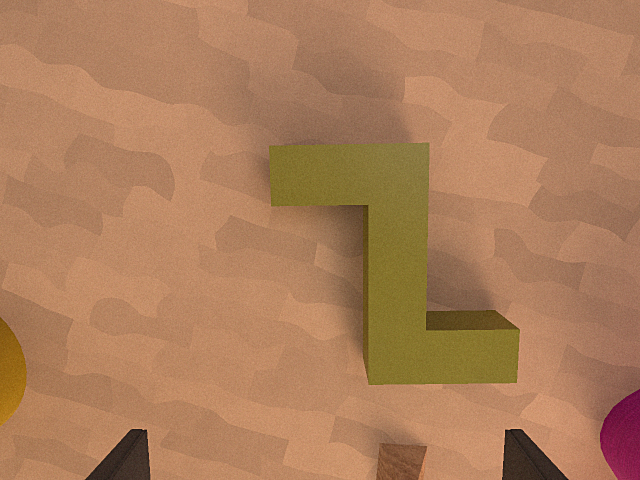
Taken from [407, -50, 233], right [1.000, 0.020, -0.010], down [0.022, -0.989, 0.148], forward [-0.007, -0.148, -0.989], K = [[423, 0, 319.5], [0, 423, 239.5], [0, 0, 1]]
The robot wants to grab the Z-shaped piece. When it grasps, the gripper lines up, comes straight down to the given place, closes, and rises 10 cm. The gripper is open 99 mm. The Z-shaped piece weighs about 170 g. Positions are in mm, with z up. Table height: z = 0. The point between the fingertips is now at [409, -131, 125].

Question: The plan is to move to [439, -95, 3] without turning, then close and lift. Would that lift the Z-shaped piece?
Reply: Yes

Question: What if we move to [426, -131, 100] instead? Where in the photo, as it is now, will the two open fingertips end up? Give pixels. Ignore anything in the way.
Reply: [228, 418] and [521, 418]

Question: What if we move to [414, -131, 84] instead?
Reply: [207, 396] and [470, 396]
